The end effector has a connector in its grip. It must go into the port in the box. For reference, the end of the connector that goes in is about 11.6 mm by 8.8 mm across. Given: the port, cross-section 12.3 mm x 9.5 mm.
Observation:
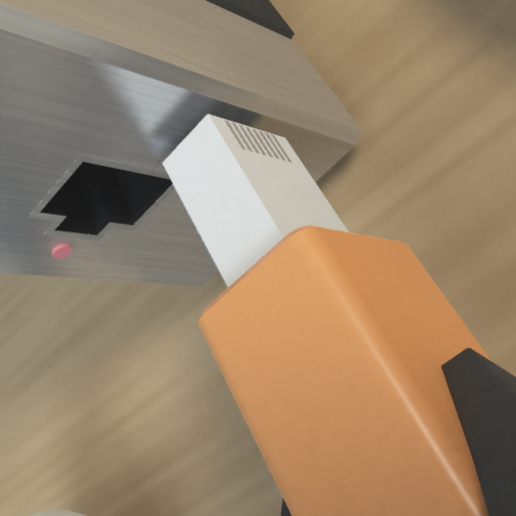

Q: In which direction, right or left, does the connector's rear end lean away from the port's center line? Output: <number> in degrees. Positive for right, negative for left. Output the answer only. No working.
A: -0.1

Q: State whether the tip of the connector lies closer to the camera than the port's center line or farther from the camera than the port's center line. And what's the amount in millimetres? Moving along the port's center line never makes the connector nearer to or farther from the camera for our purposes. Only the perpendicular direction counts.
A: 0.4 mm closer
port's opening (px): [109, 195]
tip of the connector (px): [224, 148]
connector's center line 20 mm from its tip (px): [334, 329]
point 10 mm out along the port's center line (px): [149, 280]
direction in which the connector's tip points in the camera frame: [-0.37, -0.73, 0.57]
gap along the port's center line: 1.6 mm
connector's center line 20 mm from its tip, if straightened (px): [335, 329]
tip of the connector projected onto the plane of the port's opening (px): [217, 135]
